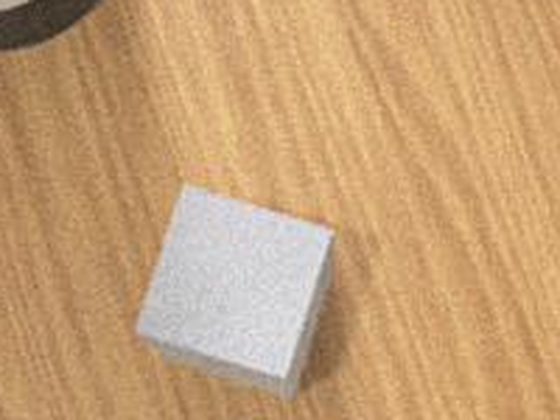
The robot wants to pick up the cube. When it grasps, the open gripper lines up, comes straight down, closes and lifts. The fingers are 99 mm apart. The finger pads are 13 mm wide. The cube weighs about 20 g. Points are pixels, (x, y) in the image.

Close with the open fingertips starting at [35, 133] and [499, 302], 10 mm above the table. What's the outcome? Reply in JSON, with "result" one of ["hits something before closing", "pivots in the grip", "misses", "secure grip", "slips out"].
{"result": "secure grip"}
